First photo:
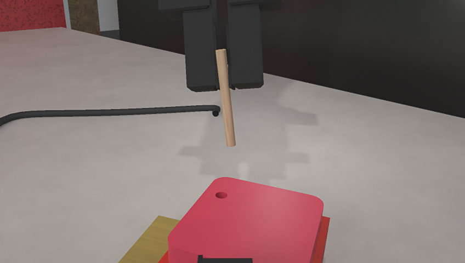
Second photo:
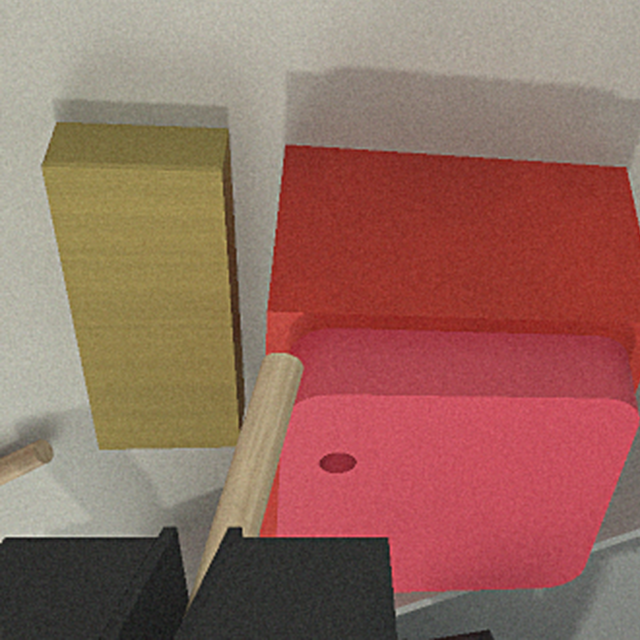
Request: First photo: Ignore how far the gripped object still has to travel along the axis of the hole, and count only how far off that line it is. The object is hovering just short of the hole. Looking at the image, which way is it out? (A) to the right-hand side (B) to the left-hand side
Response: A
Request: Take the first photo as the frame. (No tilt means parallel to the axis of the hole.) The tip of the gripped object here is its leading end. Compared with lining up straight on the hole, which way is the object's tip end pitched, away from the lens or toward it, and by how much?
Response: Toward the lens, 3°
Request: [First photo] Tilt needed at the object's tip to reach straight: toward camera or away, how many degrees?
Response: Away, 3°
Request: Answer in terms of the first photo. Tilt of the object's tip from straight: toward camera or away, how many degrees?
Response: Toward, 3°
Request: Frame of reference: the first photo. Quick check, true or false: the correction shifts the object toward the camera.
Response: True
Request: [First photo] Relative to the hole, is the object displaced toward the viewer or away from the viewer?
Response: Away from the viewer
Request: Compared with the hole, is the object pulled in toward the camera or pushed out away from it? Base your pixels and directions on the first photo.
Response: Pushed out
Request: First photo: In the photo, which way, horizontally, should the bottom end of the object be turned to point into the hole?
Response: Left
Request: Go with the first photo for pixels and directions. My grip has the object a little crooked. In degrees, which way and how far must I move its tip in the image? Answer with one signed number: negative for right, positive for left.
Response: 8°
